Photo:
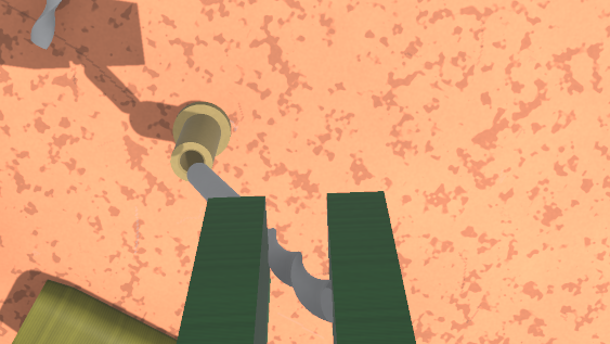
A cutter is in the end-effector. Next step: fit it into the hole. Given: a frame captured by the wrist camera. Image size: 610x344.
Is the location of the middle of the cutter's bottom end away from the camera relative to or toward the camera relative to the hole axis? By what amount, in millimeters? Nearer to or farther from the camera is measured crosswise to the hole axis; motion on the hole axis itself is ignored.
Toward, 2.8 mm
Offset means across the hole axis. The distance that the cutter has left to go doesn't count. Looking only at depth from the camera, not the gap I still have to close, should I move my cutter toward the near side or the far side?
Toward the far side.
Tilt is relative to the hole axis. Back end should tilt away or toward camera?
away
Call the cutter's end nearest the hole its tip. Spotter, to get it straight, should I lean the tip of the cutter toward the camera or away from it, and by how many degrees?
Toward the camera, 14.1°
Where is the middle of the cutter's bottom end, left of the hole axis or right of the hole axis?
Right
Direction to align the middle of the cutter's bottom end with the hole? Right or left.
Left
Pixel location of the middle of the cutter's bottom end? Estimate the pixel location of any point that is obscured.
(198, 174)
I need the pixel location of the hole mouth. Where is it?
(191, 162)
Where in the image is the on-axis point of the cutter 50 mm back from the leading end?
(282, 257)
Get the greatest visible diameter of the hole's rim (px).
24 px
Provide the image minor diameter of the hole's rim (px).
22 px
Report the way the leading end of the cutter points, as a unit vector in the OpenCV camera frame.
[-0.32, -0.24, 0.92]
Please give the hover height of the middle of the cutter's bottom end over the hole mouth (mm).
11.4 mm
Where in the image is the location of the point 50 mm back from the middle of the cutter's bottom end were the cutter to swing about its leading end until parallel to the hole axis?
(154, 315)
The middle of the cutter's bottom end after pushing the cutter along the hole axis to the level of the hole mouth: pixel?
(205, 152)
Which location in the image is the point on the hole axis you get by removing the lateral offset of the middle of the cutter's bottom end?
(183, 184)
